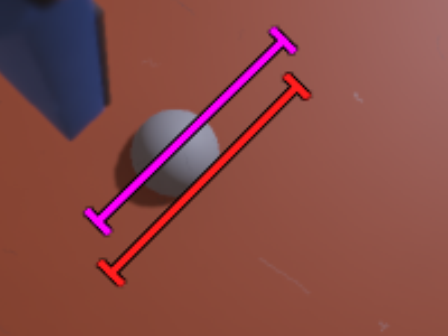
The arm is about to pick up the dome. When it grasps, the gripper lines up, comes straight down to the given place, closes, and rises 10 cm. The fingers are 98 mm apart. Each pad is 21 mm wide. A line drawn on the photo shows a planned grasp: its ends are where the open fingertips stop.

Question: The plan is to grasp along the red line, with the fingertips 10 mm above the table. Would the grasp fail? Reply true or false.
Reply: true
